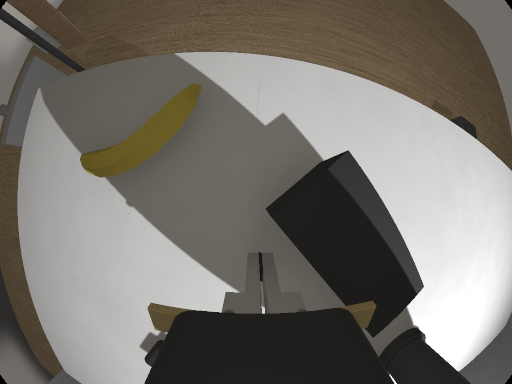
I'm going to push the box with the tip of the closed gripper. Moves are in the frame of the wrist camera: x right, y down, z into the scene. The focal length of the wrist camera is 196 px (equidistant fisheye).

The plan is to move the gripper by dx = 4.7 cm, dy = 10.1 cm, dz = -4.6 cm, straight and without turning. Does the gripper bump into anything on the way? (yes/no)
no

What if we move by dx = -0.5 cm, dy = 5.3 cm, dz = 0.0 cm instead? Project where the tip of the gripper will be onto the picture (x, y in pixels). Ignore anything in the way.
(254, 308)

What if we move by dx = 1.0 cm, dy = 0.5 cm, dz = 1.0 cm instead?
(270, 259)

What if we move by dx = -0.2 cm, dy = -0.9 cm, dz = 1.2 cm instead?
(257, 244)

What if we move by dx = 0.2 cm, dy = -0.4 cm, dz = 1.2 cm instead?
(262, 249)
